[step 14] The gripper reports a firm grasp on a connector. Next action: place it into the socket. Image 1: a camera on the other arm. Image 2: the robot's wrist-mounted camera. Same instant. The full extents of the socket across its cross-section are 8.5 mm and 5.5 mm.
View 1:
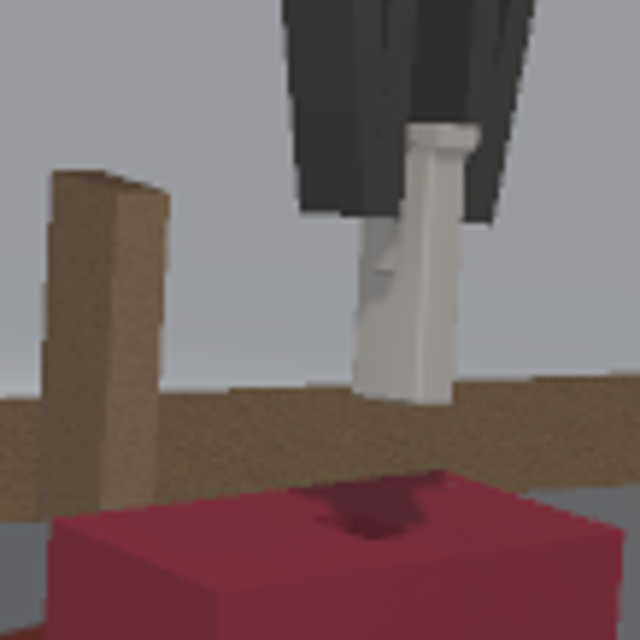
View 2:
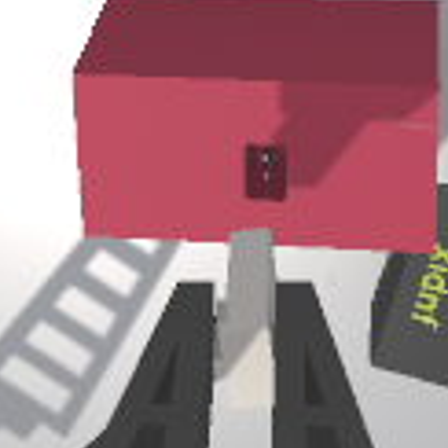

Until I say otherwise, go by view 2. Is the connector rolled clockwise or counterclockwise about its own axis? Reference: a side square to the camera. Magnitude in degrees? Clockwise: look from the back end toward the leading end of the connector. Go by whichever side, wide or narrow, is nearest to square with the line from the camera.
counterclockwise, 10°

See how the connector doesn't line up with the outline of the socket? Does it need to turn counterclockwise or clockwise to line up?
clockwise

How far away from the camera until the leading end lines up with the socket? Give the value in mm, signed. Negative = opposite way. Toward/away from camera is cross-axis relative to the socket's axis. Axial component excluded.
-4.5

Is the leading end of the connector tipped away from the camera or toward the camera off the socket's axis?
away

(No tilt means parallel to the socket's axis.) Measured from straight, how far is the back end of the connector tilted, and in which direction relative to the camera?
7°, toward the camera
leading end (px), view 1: [401, 400]
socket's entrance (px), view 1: [361, 526]
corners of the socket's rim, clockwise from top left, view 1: [308, 517], [353, 511], [415, 534], [369, 541]
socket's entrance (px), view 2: [265, 172]
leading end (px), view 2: [254, 257]
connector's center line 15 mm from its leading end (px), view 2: [251, 321]
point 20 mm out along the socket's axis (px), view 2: [248, 261]
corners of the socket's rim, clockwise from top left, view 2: [243, 143], [285, 145], [286, 201], [244, 199]
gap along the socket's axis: 12.6 mm
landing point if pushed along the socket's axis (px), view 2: [264, 201]
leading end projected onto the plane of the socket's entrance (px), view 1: [392, 538]
